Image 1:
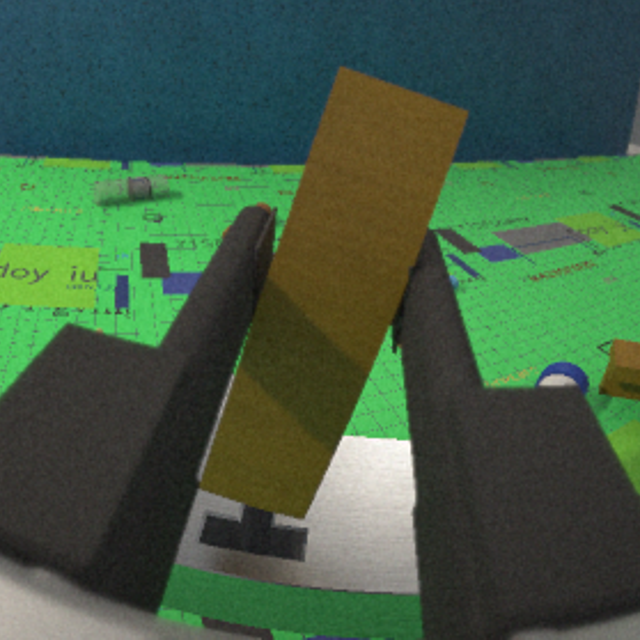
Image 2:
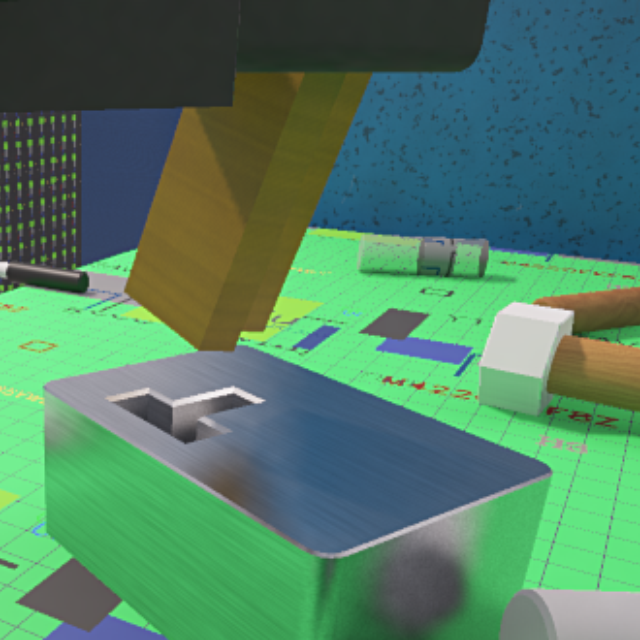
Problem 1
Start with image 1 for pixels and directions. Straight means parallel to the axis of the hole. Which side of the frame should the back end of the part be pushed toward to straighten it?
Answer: Left
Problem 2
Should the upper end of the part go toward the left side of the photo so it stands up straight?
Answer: Yes
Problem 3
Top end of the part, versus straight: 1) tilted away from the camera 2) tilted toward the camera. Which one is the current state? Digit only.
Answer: 1
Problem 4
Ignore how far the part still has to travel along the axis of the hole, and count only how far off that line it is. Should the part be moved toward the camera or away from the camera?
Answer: toward the camera
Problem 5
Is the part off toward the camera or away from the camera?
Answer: away from the camera
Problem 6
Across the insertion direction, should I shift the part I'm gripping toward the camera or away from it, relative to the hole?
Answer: I should shift it toward the camera.
